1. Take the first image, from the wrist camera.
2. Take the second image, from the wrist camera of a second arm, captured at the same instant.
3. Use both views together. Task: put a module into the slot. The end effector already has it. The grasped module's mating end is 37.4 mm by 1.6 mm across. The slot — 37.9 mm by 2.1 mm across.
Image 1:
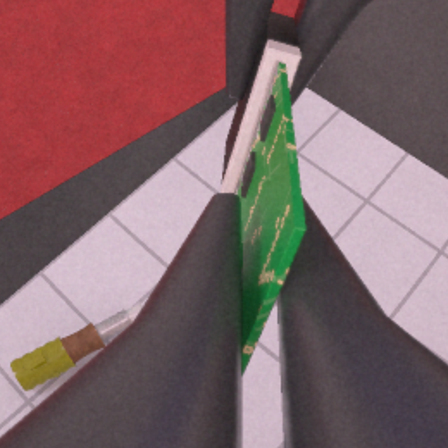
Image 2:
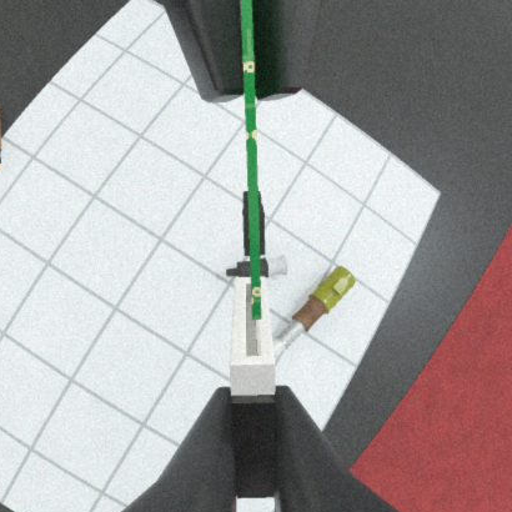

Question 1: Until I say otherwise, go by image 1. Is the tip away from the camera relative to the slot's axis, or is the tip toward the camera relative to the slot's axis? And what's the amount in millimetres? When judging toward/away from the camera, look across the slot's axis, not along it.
4 mm toward

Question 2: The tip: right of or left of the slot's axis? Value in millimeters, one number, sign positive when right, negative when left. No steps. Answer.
0

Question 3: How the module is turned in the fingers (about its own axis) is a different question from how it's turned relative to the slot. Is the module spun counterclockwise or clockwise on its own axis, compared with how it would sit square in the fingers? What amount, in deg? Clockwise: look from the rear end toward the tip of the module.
18° clockwise
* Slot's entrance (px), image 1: (258, 133)
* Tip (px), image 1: (258, 134)
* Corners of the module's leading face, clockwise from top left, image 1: (279, 61), (285, 63), (240, 200), (233, 198)
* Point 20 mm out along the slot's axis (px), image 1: (258, 172)
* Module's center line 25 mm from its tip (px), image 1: (258, 190)
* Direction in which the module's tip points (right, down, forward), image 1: [0.01, -0.35, 0.94]
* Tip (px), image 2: (254, 281)
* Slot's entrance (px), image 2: (250, 311)
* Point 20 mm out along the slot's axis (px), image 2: (248, 222)
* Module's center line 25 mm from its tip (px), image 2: (250, 158)
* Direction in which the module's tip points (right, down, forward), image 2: [0.04, 0.92, 0.39]
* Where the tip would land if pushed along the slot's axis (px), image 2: (255, 317)
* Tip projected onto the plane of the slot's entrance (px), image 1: (258, 119)
